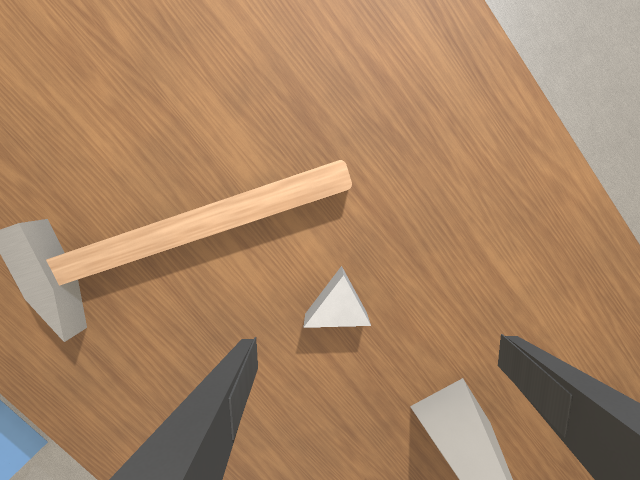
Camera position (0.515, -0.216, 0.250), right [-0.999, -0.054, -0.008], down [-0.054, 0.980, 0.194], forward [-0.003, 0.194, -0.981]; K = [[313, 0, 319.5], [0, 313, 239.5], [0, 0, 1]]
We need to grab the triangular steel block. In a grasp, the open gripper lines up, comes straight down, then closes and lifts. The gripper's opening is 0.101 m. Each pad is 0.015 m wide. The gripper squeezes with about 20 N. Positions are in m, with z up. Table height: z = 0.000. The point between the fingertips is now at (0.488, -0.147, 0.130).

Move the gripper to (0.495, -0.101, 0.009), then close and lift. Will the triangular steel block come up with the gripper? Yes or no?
Yes

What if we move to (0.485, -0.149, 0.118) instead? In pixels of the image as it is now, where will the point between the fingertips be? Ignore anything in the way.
(380, 332)

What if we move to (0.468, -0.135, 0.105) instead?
(407, 348)
